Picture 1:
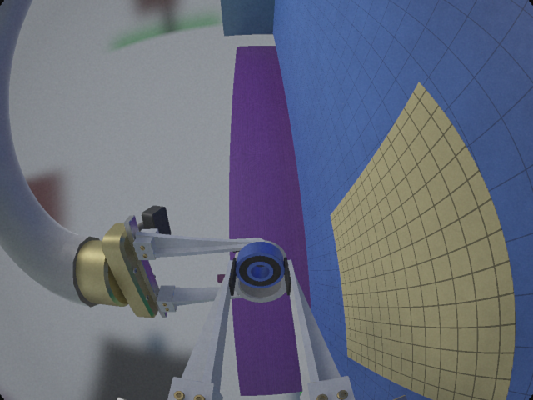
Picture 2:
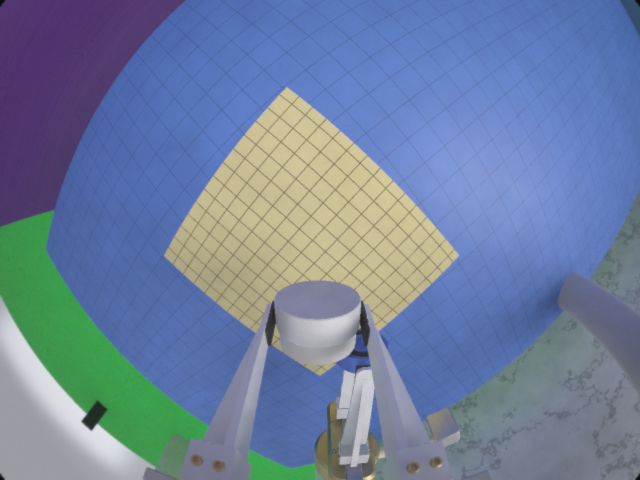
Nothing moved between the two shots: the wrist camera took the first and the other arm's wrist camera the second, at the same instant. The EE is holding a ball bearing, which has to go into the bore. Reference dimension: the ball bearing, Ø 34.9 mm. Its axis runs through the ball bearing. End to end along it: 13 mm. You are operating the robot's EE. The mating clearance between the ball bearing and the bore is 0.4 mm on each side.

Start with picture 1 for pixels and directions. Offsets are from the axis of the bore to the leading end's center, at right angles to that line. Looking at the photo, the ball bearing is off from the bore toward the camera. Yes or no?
Yes
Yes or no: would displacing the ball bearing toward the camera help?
No
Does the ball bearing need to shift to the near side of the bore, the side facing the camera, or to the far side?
far
